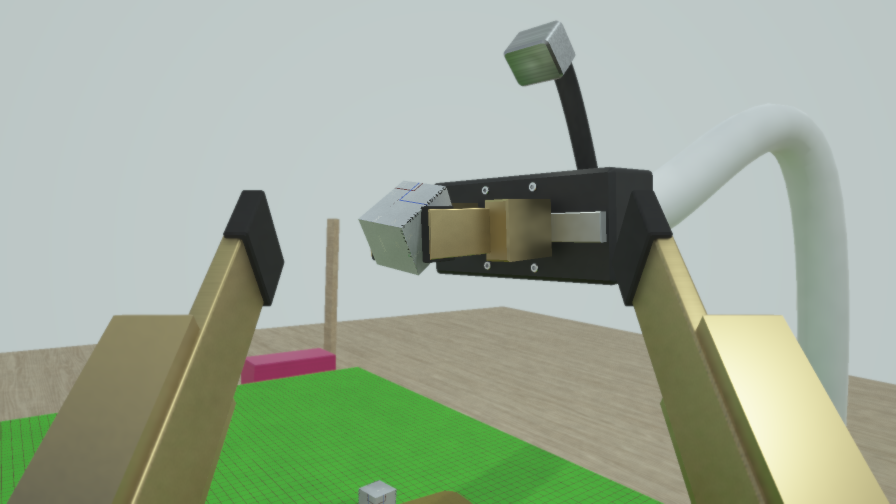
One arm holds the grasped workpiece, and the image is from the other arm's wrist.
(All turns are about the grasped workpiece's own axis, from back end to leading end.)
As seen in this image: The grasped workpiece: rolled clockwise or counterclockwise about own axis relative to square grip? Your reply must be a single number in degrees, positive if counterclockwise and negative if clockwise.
-11.4
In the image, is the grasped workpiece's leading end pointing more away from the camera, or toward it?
Toward
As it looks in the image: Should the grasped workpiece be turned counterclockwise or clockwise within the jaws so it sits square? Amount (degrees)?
Counterclockwise, 11.4°
